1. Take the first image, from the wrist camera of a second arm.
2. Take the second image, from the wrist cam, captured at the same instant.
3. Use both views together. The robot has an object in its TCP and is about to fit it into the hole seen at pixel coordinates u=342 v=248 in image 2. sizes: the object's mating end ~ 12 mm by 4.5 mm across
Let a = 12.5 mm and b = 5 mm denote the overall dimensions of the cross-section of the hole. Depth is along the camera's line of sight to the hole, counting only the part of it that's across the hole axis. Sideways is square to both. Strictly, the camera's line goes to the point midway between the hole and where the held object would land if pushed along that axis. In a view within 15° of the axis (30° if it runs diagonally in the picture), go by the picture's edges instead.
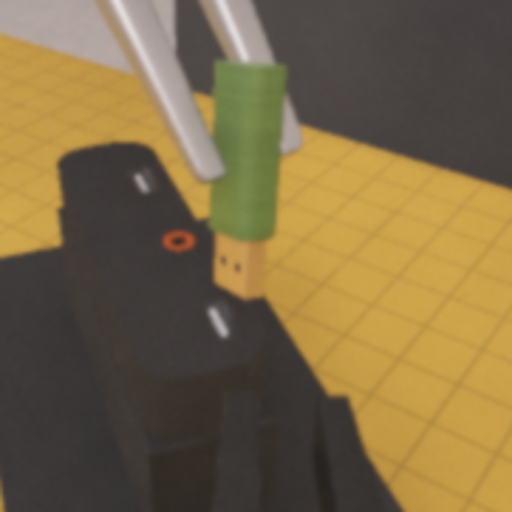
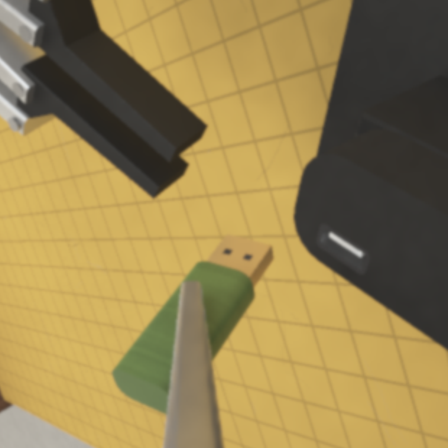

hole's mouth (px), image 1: (222, 318)
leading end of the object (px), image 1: (238, 289)
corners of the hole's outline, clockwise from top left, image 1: (203, 304), (222, 300), (241, 332), (221, 337)
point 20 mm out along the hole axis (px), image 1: (222, 247)
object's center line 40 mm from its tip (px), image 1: (249, 90)
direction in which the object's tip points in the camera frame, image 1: [-0.04, 0.95, 0.31]
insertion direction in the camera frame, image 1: [0.00, 0.80, 0.60]
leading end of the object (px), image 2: (250, 245)
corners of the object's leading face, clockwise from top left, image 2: (226, 233), (272, 244), (274, 258), (229, 247)
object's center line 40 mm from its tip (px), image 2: (157, 373)
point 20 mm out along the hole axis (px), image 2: (287, 283)
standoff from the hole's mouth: 19 mm
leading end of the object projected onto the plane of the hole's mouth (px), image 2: (301, 217)
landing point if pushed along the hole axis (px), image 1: (236, 356)

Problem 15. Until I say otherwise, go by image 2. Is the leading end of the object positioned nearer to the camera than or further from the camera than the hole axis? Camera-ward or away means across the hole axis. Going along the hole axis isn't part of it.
further

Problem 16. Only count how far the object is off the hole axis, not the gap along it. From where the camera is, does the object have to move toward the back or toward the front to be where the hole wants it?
front

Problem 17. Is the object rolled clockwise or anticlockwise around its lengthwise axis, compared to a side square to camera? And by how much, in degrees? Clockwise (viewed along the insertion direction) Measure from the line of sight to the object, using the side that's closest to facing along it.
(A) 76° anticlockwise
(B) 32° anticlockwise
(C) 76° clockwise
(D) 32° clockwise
B

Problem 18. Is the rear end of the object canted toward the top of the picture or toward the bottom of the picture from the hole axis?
down

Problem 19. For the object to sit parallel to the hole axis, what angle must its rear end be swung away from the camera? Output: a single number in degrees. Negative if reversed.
2

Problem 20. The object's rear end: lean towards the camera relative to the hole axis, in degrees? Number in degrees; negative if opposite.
2

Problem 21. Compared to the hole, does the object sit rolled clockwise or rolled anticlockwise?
anticlockwise

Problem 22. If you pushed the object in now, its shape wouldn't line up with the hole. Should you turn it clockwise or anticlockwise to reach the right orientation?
Turn it clockwise.

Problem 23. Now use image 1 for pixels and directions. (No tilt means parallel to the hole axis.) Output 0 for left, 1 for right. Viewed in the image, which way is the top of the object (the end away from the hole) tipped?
1

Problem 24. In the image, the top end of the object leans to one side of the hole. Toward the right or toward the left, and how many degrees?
Toward the right, 2°
